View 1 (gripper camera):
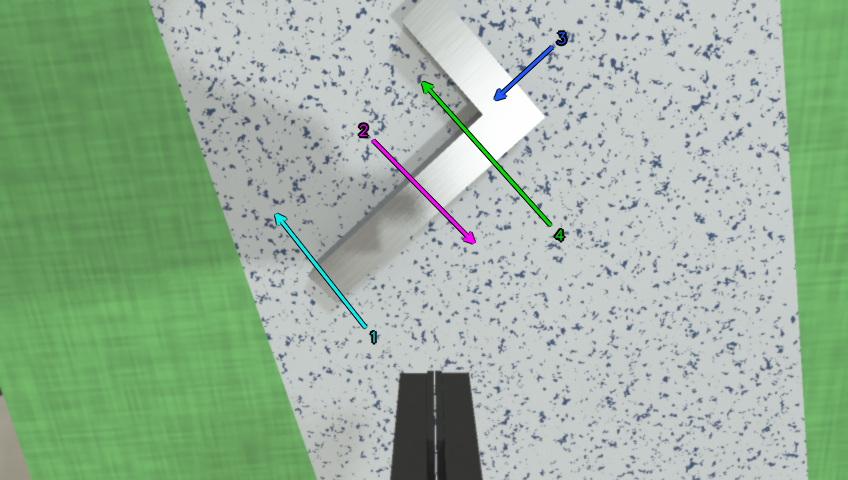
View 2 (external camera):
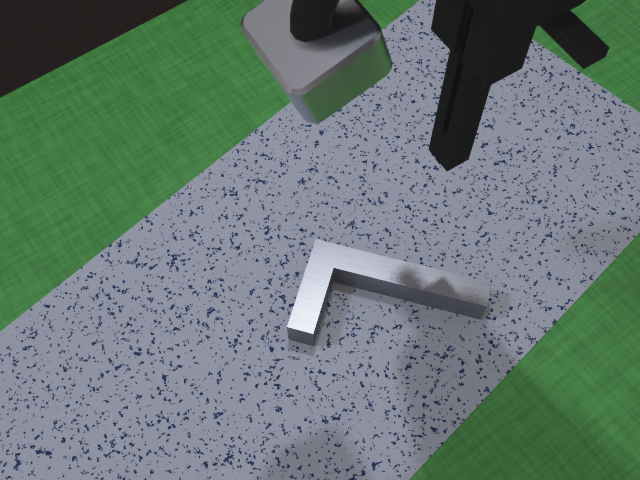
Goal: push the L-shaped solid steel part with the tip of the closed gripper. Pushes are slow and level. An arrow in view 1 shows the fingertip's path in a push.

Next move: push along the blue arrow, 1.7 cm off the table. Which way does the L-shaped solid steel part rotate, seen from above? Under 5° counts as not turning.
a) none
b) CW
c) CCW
a

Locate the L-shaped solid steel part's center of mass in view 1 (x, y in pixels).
[431, 155]
